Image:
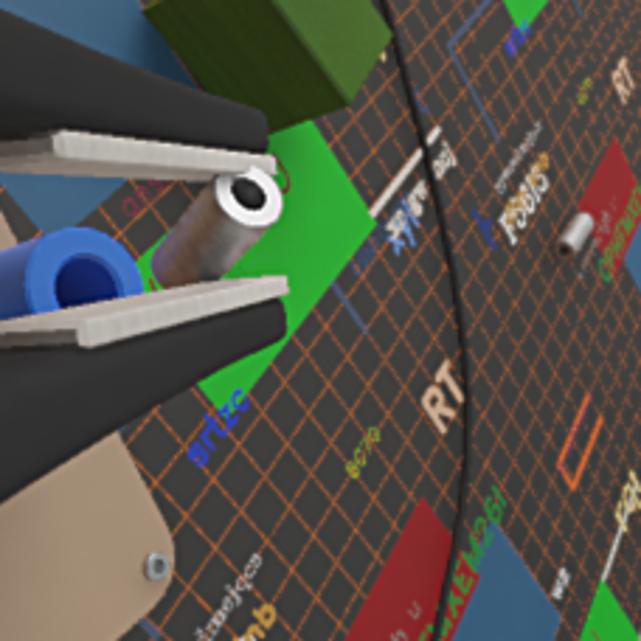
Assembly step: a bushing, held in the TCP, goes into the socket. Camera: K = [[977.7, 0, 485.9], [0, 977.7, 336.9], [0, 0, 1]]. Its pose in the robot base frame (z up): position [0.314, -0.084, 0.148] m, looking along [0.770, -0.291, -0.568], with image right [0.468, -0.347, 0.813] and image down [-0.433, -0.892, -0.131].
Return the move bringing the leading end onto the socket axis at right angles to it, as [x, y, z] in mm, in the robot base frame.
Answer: [-0.4, 0.4, 0.0]

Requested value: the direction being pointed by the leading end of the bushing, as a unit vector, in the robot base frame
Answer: [0.10, -0.34, -0.94]

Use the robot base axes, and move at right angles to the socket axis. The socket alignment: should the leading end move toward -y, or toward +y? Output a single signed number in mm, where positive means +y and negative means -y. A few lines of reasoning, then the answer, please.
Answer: Move toward the bottom of the picture ≈ -0.3 mm, along [-0.18, -0.98, 0.00]
Move further from the camera ≈ -0.5 mm, along [0.98, -0.18, 0.00]
y: -0.3 × -0.98 + -0.5 × -0.18 = 0.4 mm
So: 0.4

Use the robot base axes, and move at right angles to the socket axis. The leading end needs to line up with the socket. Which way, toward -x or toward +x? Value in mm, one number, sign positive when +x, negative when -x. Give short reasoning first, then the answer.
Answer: Move toward the bottom of the picture ≈ -0.3 mm, along [-0.18, -0.98, 0.00]
Move further from the camera ≈ -0.5 mm, along [0.98, -0.18, 0.00]
x: -0.3 × -0.18 + -0.5 × 0.98 = -0.4 mm
So: -0.4

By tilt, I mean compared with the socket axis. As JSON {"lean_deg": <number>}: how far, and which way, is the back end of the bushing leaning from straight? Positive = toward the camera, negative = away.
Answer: {"lean_deg": 10}

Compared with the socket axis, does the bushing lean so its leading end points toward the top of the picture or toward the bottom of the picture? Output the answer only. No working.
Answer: down

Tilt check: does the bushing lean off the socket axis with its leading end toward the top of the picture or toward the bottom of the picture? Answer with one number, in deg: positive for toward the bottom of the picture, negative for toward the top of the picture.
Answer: 18

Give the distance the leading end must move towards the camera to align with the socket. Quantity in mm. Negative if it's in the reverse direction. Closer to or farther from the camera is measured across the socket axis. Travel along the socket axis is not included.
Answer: 0.5

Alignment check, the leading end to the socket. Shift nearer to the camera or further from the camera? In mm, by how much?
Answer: nearer, 0.5 mm

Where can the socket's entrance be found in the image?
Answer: (89, 291)

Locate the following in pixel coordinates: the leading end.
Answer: (183, 269)

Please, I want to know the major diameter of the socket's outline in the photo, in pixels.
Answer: 70 px

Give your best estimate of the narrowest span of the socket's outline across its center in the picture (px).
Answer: 60 px

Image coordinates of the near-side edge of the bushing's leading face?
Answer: (154, 279)

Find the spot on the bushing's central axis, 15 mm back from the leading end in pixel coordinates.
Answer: (241, 203)

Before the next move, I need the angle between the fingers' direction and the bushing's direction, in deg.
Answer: 56°

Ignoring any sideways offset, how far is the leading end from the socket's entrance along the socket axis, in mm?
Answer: 16.4 mm

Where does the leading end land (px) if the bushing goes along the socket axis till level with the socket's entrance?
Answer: (94, 293)
